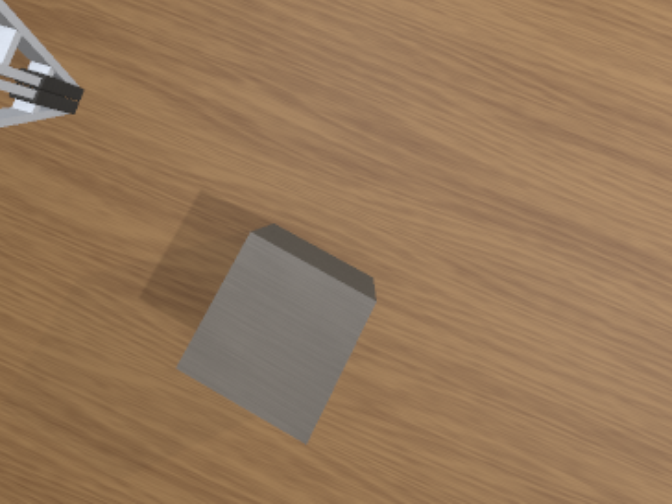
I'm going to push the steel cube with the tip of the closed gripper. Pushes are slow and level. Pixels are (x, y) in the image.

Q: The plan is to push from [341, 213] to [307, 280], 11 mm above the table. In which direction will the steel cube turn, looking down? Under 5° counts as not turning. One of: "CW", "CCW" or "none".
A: none
